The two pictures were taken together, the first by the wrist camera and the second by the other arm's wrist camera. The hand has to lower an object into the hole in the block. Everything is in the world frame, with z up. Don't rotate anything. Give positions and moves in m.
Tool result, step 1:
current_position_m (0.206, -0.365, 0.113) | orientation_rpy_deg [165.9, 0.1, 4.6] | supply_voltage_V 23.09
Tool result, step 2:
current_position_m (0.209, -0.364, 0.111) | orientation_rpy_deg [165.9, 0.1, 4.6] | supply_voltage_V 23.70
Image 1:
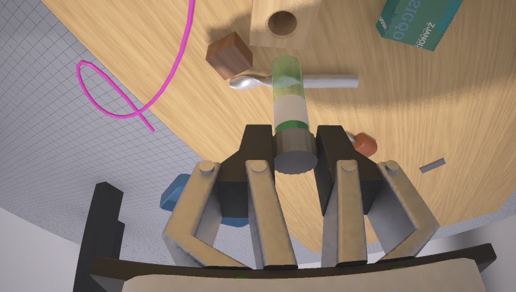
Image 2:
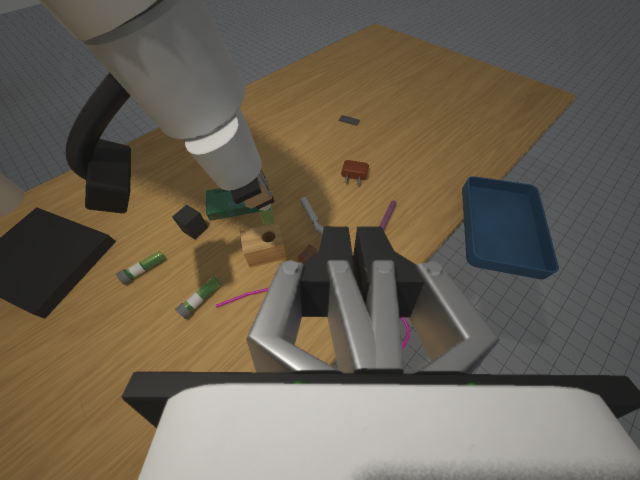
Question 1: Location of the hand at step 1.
(0.206, -0.365, 0.113)
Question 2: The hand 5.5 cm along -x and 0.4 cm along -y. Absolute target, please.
(0.154, -0.368, 0.111)
